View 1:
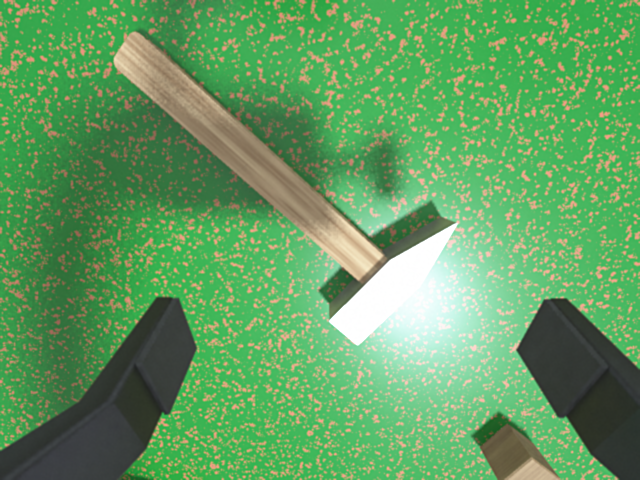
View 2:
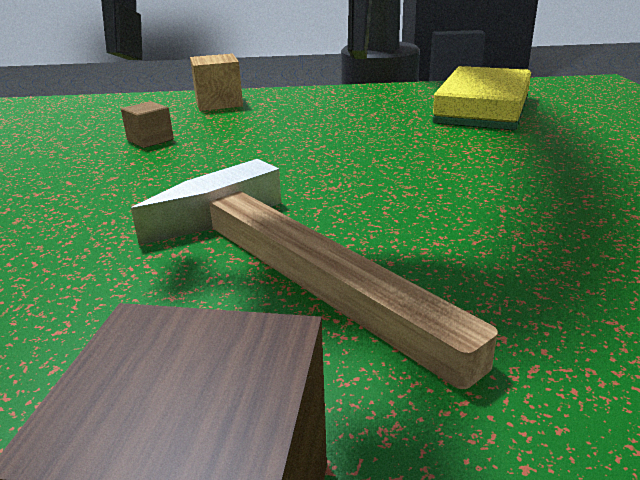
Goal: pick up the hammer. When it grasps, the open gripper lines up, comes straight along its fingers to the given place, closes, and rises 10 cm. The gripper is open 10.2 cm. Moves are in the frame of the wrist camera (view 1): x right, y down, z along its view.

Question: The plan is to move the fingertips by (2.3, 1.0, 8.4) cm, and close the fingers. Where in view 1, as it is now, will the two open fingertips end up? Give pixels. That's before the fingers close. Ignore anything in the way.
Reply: (291, 299) and (466, 300)

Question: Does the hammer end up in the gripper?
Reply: Yes.
